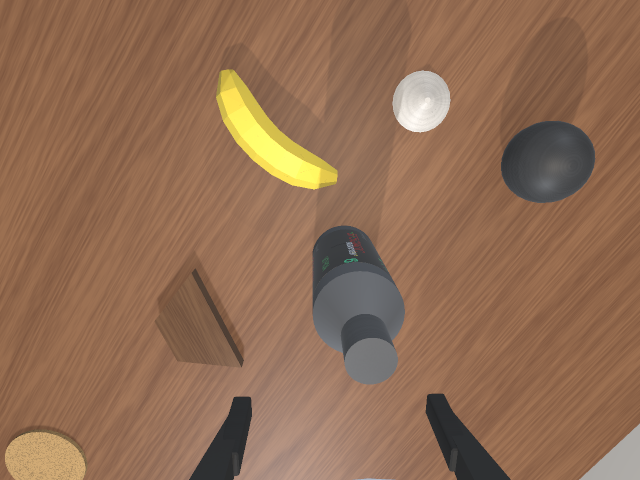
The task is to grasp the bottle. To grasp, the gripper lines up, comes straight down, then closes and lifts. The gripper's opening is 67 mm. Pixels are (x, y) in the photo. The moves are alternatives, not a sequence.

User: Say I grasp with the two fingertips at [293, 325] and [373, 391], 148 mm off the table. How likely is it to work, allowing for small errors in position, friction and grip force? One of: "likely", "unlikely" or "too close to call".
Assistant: unlikely

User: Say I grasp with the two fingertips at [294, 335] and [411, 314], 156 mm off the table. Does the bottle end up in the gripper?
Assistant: No

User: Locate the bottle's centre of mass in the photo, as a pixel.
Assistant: [351, 284]

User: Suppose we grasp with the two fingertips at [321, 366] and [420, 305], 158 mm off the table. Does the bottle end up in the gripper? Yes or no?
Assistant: Yes

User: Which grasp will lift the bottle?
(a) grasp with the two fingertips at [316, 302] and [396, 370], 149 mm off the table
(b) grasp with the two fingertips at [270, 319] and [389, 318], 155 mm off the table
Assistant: (a)

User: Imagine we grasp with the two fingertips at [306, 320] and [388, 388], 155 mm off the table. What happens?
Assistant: It slips out as the fingers close.

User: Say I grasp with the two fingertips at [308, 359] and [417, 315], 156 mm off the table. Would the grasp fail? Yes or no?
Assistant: No

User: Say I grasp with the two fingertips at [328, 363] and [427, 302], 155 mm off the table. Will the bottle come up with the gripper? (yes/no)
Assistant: yes

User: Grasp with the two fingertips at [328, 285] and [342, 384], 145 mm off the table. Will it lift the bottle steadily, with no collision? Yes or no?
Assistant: No

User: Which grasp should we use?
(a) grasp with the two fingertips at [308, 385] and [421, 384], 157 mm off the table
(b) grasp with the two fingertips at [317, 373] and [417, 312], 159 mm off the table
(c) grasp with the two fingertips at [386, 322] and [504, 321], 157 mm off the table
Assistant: (b)
